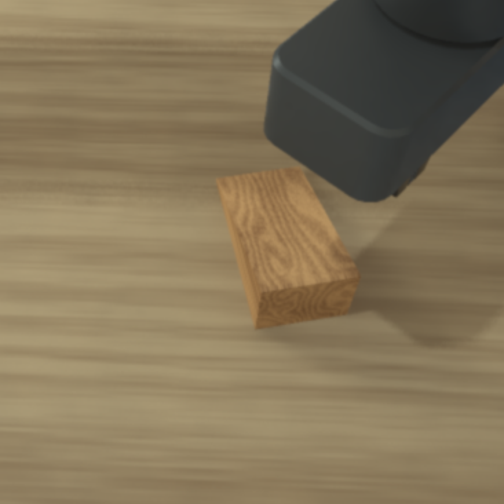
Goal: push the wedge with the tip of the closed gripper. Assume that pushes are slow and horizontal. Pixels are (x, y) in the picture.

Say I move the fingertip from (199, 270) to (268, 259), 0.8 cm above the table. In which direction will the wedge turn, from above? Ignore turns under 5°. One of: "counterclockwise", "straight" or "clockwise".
straight
